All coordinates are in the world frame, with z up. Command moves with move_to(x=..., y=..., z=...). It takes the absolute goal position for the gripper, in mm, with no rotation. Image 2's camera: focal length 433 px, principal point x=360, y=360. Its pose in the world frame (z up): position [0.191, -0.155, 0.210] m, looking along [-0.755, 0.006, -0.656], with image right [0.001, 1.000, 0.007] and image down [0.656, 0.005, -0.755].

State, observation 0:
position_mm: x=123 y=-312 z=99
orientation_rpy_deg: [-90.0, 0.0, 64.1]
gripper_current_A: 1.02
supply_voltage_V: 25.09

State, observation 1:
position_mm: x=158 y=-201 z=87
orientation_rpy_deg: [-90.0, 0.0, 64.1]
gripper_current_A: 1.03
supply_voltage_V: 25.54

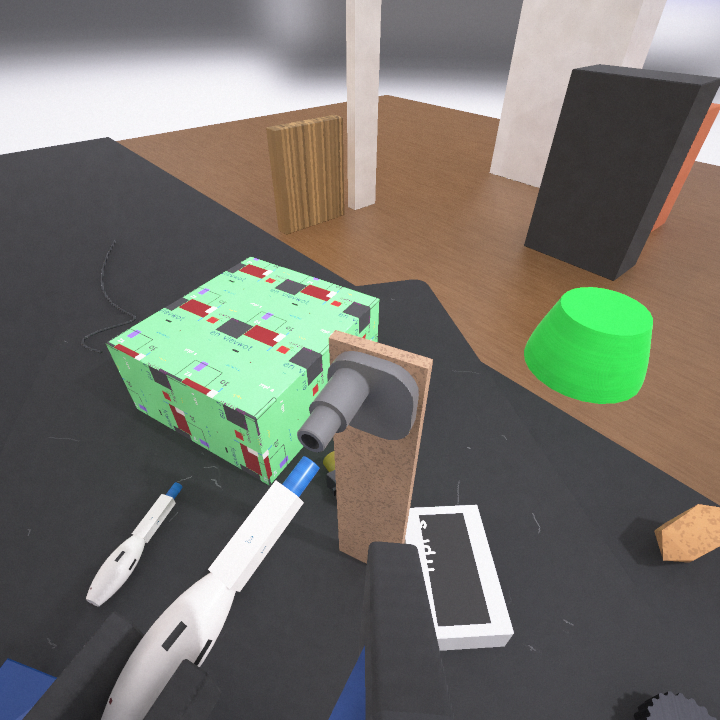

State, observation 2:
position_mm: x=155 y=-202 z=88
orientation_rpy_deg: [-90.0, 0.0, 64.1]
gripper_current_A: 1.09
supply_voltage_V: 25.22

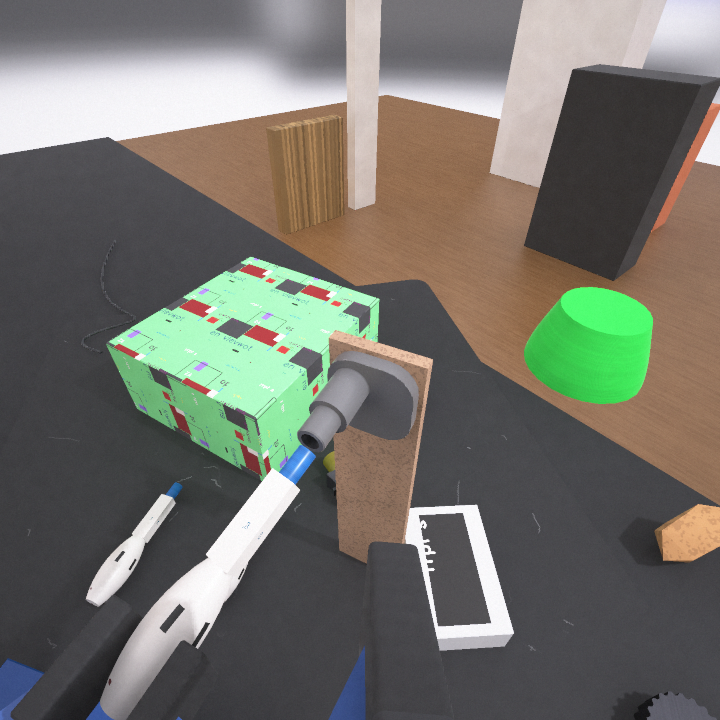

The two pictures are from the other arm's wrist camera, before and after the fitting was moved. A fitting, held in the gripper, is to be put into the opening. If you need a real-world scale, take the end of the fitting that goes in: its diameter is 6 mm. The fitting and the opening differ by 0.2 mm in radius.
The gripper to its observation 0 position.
move_to(x=123, y=-312, z=99)
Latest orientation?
[-90.0, 0.0, 64.1]
